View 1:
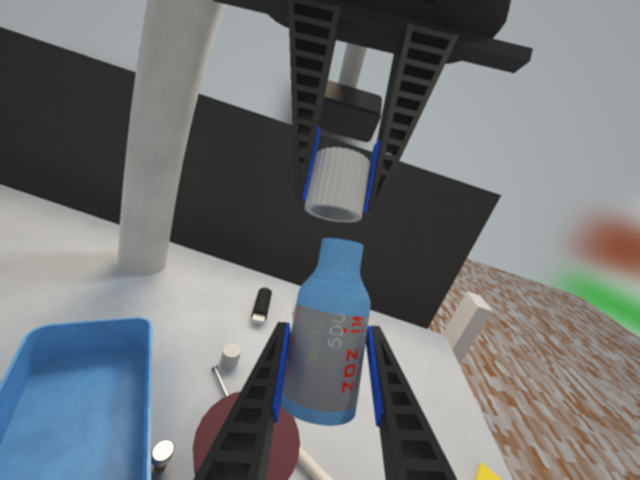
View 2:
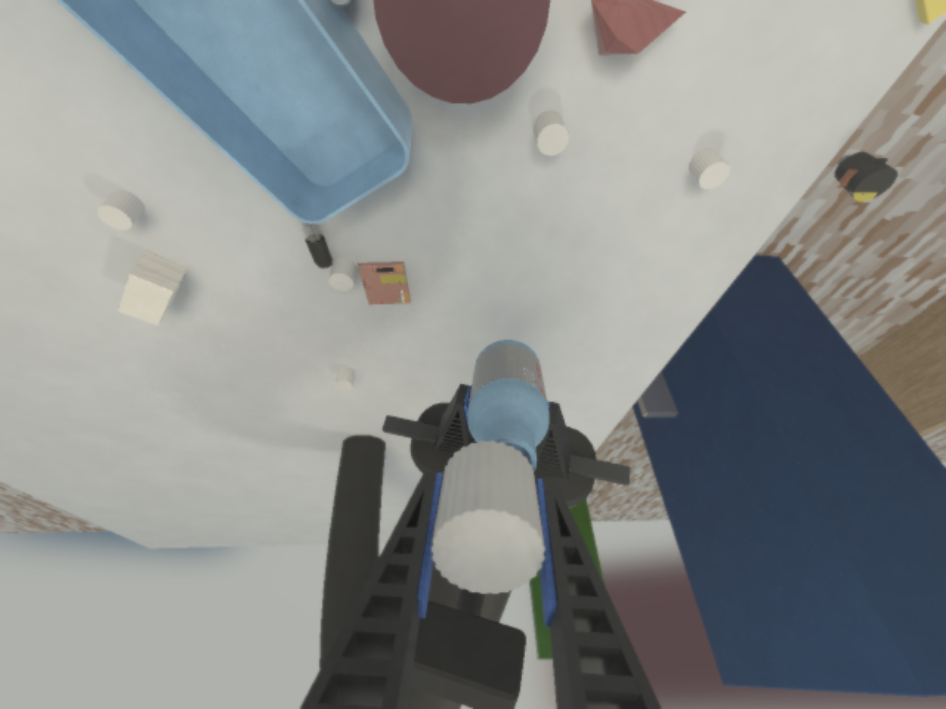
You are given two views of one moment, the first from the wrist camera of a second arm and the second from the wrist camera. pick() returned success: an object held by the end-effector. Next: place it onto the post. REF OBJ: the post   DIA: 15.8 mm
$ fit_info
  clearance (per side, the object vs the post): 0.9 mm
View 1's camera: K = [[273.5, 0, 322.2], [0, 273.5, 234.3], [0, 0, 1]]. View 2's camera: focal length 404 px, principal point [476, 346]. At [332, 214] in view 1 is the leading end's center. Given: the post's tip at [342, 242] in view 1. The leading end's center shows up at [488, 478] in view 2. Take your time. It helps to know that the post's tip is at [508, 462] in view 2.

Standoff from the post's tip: 10.8 mm
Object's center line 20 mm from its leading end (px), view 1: [341, 167]
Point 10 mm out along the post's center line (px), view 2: [508, 487]
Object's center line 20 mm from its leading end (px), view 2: [487, 543]
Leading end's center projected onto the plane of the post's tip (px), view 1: [328, 240]
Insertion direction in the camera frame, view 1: [-0.16, 0.98, -0.14]

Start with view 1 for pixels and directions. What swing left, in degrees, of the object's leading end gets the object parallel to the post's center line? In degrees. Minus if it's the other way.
-1

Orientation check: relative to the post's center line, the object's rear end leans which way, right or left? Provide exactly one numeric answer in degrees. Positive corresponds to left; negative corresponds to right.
-1

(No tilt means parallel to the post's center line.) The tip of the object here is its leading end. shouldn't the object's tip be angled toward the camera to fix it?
no

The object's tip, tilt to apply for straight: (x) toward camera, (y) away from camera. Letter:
y
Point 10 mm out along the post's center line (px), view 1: [346, 216]

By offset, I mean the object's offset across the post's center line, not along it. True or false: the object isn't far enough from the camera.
False

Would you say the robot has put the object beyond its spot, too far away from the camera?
Yes
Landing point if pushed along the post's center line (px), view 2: [490, 451]

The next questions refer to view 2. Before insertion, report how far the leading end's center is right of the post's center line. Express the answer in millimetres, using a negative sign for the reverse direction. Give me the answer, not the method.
-5.2

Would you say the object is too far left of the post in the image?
Yes
